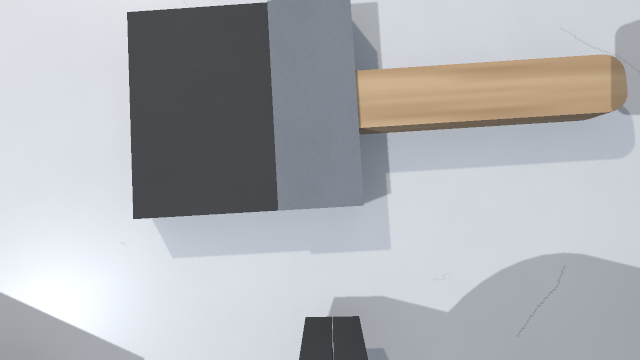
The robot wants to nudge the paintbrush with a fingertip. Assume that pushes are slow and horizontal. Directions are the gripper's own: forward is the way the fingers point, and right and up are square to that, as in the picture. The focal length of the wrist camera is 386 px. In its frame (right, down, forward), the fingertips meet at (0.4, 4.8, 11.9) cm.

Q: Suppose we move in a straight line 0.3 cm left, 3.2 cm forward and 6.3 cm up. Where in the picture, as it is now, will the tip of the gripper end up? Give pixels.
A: (318, 108)

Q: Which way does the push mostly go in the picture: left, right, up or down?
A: up

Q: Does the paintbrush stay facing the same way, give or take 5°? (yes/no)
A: yes
